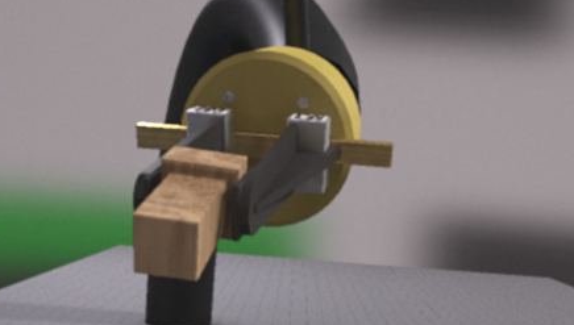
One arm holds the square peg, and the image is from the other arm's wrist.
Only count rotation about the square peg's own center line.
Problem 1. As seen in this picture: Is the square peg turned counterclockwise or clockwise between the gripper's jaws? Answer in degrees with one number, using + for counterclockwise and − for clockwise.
-5

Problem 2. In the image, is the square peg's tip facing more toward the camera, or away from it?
toward

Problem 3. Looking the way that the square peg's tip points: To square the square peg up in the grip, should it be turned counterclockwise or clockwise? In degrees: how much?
clockwise, 5°

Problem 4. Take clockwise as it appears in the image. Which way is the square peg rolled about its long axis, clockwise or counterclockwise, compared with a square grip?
clockwise

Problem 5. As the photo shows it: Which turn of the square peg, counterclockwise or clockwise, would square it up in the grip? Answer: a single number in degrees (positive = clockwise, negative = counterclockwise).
-5
